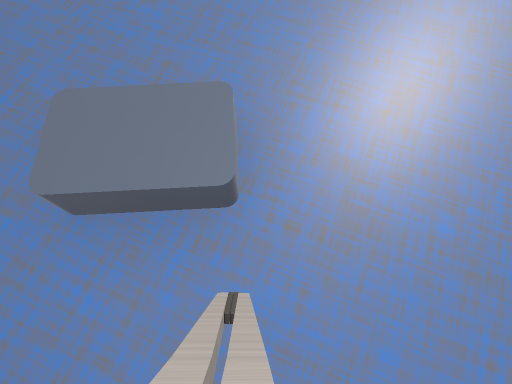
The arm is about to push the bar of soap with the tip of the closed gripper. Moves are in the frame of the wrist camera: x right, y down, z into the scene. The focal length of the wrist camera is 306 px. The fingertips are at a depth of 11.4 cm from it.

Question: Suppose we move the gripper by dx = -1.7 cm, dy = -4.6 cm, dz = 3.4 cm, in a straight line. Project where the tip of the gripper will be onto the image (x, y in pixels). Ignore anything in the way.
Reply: (203, 177)

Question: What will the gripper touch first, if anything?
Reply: The bar of soap

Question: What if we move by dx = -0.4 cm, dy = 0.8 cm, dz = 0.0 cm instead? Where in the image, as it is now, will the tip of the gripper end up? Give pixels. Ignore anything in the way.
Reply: (222, 317)

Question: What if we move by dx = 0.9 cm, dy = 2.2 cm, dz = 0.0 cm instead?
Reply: (258, 354)

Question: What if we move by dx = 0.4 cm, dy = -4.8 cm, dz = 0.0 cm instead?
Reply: (243, 168)
